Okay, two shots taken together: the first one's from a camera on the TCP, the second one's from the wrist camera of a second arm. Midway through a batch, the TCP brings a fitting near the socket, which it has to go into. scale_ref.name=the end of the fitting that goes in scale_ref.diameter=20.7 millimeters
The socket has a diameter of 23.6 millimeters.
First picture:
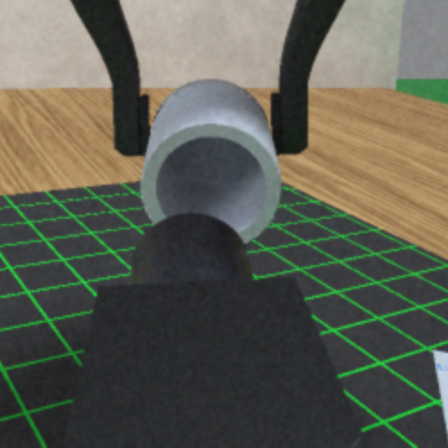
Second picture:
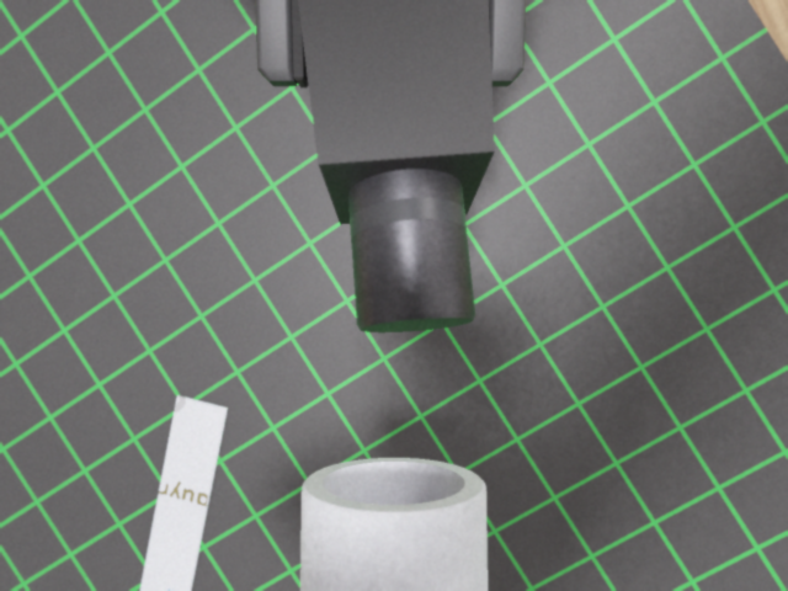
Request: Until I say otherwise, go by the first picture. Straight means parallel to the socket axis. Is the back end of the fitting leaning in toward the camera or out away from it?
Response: away
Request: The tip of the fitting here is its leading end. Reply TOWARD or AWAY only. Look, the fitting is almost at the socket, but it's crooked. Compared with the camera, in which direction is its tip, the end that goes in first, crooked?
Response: TOWARD
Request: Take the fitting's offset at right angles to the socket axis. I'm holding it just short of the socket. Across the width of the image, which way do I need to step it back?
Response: To the right.
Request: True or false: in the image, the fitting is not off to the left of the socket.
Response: False
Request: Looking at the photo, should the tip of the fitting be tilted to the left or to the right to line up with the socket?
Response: To the right.
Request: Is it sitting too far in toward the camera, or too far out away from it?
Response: Too far out away from it
